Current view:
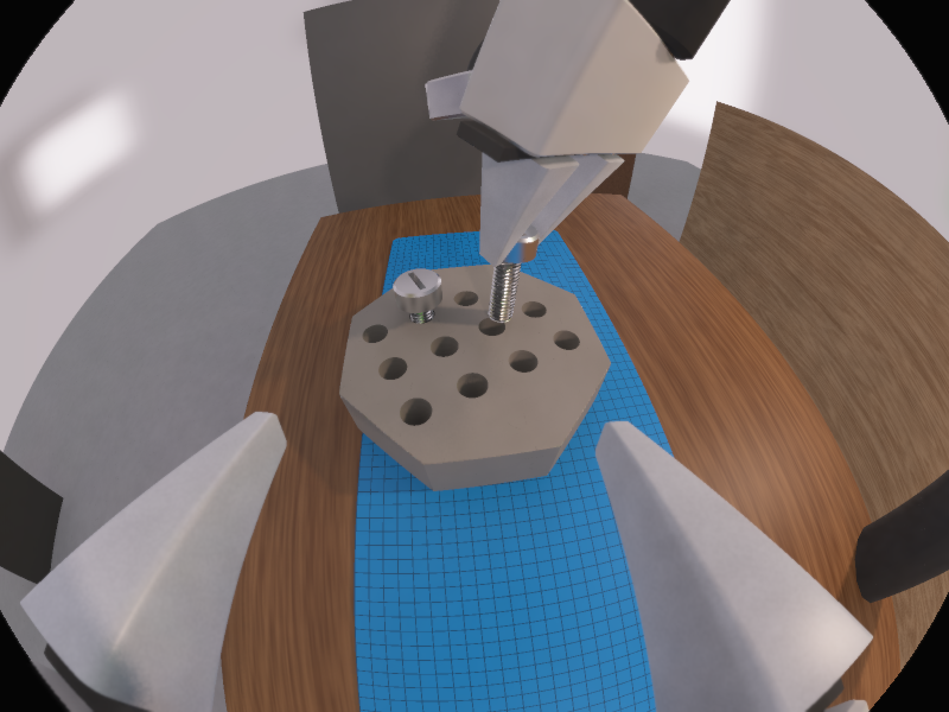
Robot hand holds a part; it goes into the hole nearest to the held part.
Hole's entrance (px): (492, 326)
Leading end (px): (499, 315)
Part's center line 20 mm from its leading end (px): (503, 290)
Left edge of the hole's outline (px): (478, 325)
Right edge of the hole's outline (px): (505, 327)
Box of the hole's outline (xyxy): [478, 317, 505, 335]
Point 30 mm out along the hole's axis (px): (493, 288)
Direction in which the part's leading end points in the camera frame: [-0.06, 0.70, 0.71]
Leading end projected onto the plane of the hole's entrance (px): (499, 318)
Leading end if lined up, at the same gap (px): (492, 323)

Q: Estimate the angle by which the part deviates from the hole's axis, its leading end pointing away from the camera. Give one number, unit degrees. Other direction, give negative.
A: -3

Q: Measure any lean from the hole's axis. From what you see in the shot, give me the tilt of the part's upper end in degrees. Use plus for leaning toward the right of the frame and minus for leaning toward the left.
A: 5°

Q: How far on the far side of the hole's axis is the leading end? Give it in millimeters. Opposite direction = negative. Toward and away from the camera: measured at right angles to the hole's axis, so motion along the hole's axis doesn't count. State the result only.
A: 7.8

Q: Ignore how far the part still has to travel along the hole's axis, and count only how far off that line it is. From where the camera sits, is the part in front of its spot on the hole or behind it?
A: behind
